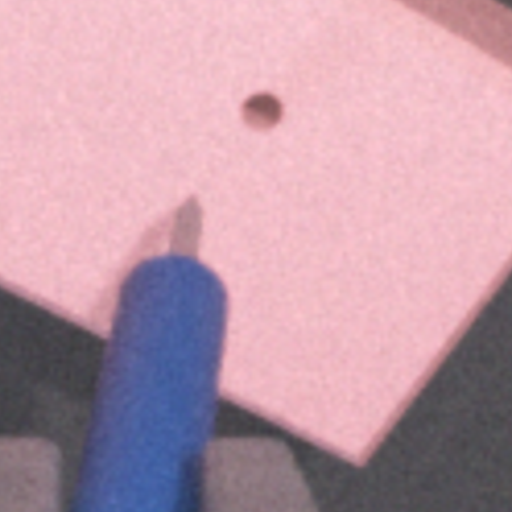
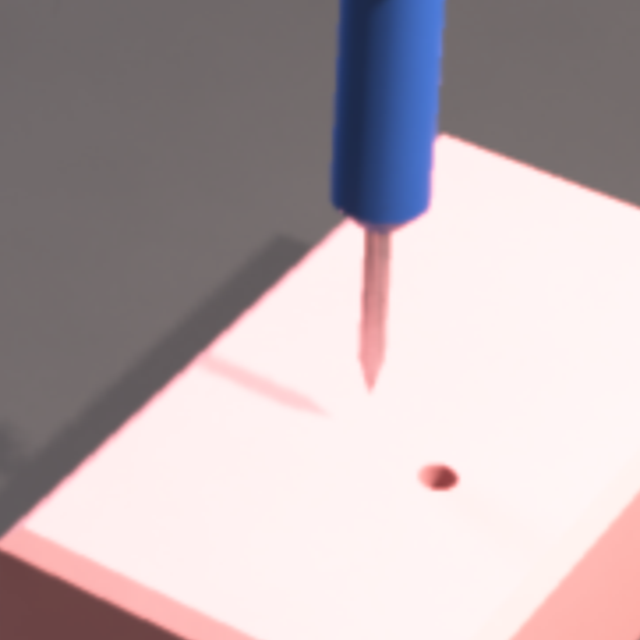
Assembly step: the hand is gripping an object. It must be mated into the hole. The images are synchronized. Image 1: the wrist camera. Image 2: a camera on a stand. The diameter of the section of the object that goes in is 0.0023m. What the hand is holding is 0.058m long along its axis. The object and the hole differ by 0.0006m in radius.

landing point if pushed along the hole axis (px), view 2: (367, 429)
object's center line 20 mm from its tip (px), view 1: (171, 314)
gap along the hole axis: 4 mm

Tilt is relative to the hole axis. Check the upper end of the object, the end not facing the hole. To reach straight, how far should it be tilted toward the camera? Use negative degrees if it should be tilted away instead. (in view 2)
6°

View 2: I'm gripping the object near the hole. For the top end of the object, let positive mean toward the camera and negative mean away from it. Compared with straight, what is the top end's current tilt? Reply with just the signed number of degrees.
-6
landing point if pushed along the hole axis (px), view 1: (192, 174)
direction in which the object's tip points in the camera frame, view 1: [0.10, -0.56, 0.82]
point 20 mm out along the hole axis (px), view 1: (276, 222)
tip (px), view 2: (369, 392)
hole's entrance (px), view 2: (437, 477)

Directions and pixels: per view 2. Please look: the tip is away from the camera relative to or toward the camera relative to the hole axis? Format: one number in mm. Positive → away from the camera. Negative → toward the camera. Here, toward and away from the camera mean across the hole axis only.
+5

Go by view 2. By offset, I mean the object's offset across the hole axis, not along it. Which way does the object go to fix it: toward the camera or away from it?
Toward the camera, 5 mm.
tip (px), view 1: (193, 195)
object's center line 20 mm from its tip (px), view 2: (381, 181)
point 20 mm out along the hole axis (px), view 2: (451, 279)
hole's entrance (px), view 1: (261, 111)
